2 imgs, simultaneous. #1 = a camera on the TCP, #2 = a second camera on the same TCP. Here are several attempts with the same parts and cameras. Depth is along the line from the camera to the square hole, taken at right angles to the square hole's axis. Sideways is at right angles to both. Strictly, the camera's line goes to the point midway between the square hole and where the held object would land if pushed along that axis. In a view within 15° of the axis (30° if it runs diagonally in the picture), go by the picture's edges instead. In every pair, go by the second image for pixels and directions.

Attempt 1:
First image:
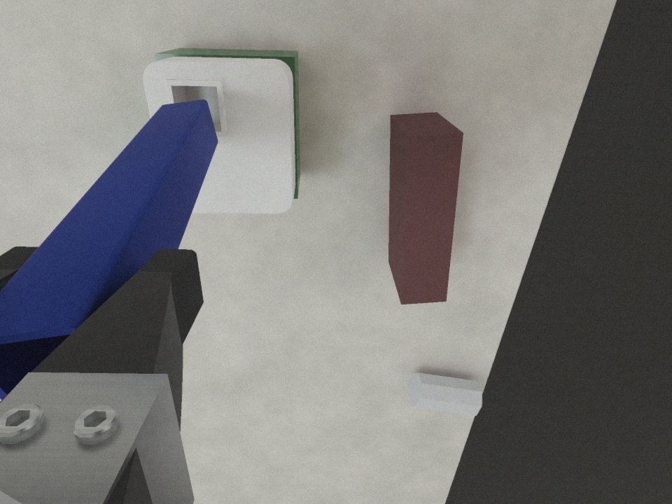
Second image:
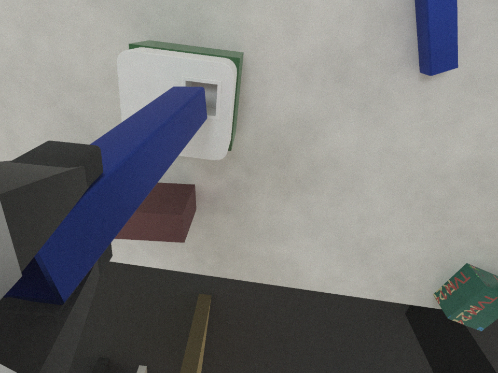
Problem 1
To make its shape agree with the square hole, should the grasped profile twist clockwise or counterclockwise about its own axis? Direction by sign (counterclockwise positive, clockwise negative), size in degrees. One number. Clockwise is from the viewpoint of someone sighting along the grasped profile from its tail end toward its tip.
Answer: -7.4
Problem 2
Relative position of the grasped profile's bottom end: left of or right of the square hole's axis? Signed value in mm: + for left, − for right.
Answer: 4.0
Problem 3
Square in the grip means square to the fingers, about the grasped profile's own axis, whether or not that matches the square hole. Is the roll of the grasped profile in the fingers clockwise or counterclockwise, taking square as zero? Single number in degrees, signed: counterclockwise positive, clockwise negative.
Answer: 7.0
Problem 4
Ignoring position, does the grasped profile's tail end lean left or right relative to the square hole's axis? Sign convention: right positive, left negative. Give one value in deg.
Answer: -5.5

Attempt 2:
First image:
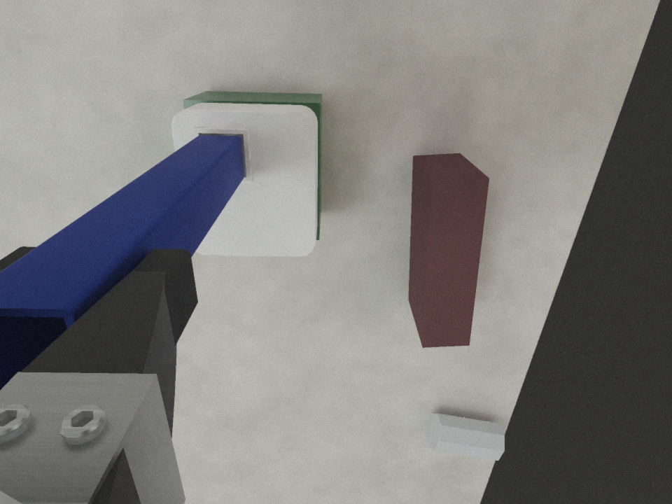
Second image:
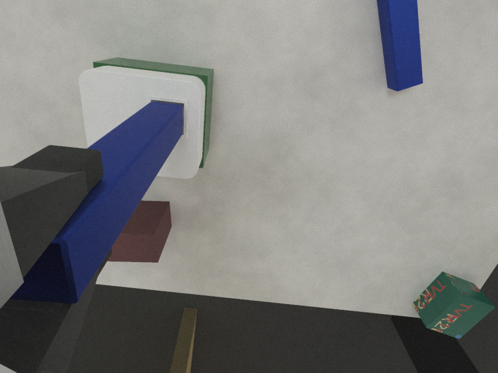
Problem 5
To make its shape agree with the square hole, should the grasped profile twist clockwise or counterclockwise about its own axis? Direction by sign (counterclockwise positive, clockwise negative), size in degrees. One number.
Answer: 0.0
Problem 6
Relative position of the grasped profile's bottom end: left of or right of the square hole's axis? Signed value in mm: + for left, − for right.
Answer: 0.0
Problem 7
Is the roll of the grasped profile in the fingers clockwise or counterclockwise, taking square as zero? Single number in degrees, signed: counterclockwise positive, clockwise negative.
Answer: 0.0
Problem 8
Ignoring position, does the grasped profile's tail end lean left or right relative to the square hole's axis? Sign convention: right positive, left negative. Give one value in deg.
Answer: 0.0

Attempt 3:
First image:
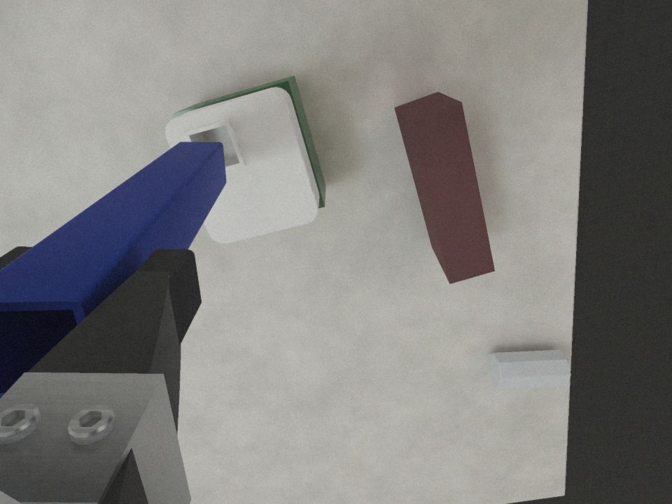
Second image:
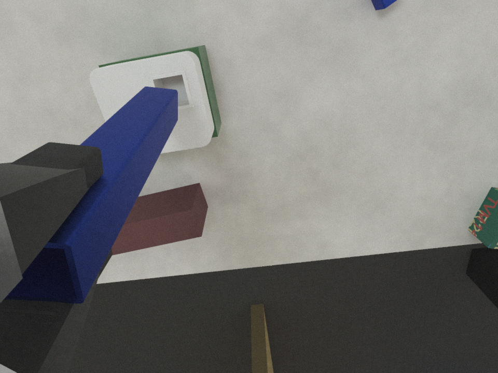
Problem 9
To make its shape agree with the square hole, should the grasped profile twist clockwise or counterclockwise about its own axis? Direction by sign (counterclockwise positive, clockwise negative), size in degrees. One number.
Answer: 16.1
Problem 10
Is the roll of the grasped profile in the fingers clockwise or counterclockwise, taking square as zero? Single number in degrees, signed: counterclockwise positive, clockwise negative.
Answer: 0.1
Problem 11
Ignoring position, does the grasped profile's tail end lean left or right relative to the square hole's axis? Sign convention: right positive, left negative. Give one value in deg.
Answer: 1.0

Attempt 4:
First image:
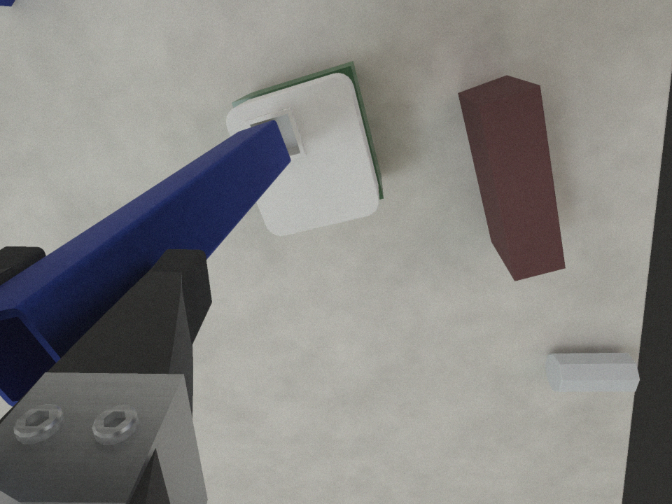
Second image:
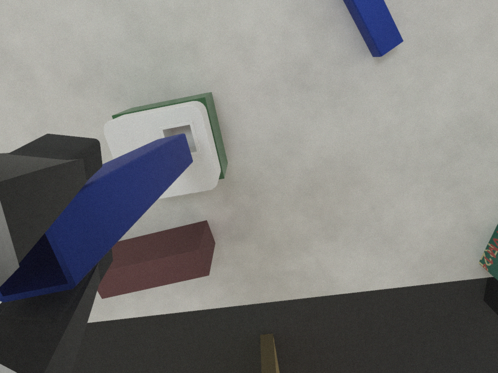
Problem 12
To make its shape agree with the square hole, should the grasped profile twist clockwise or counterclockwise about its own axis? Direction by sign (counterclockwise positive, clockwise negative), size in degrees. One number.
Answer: -2.5
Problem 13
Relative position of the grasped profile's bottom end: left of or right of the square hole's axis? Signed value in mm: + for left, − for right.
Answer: -2.2
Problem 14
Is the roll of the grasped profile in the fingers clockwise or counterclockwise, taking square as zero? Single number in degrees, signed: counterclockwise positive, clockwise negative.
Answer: 20.2
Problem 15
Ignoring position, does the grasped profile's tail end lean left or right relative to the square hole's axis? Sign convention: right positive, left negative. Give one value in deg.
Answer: -1.0

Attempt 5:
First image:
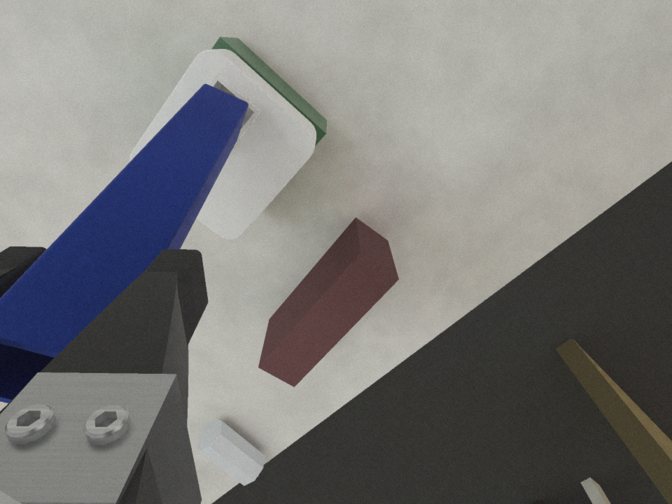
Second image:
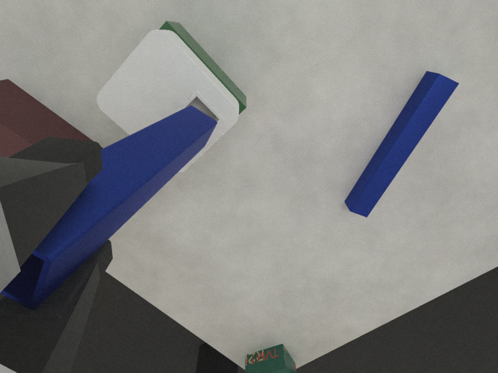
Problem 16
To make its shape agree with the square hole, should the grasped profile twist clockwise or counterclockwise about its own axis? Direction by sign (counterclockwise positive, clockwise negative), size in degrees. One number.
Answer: -17.0
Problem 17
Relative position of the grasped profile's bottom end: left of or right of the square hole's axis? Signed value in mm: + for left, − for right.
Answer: -2.3
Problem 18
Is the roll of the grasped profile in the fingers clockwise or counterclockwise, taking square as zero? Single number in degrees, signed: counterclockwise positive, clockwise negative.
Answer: -23.6
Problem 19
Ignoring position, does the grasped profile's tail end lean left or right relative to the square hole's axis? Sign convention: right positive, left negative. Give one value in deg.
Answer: -10.1

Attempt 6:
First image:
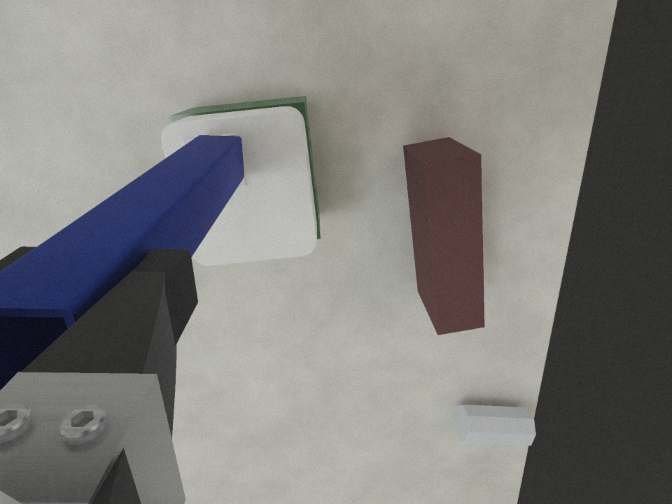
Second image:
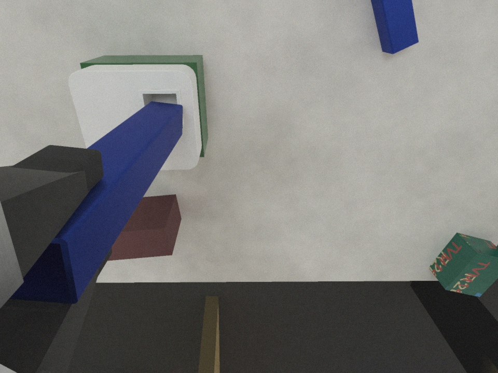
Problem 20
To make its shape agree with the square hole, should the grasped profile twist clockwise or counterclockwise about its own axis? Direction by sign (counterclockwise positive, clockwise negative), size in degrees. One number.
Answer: 6.9
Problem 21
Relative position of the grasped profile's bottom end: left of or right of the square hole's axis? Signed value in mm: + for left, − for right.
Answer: -3.2
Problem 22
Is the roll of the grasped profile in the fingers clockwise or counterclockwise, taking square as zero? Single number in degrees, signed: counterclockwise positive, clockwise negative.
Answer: -0.3
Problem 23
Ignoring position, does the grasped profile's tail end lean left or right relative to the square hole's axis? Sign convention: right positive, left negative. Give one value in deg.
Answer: -2.0
